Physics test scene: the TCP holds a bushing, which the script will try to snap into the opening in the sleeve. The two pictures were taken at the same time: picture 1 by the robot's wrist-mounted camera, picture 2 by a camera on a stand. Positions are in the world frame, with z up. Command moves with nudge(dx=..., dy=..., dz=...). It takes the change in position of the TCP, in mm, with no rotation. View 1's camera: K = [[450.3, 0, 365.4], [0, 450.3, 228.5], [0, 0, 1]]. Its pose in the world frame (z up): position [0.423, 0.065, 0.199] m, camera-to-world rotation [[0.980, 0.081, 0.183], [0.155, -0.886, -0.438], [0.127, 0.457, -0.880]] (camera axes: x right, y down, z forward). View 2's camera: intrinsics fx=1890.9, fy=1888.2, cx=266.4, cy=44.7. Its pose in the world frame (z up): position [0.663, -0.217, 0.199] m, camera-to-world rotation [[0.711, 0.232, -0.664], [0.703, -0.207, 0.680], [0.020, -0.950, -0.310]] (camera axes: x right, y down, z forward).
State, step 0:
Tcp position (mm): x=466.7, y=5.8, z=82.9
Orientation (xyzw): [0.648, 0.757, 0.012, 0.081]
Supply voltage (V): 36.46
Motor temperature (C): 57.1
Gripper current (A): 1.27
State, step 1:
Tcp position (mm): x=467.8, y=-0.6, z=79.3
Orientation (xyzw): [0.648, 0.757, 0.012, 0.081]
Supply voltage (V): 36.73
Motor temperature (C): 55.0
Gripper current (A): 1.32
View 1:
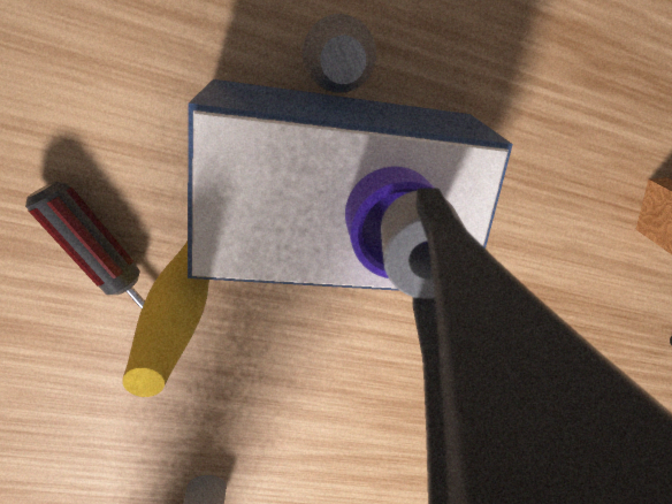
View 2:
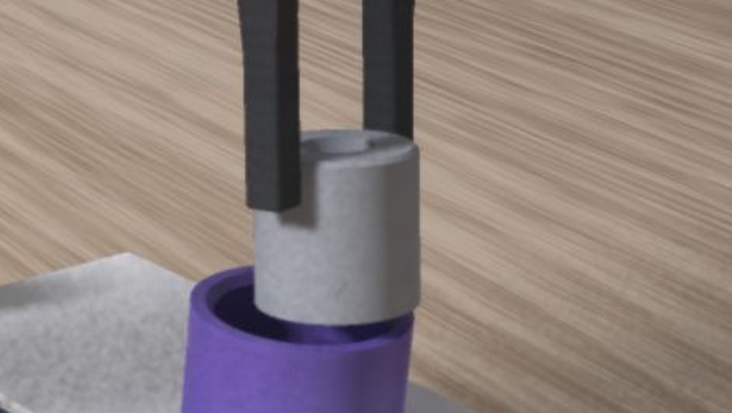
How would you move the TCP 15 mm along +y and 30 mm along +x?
nudge(dx=30.0, dy=15.0, dz=0.0)

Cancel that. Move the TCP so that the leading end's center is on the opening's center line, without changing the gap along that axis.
nudge(dx=-5.1, dy=-3.0, dz=0.3)

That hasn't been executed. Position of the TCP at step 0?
x=466.7, y=5.8, z=82.9
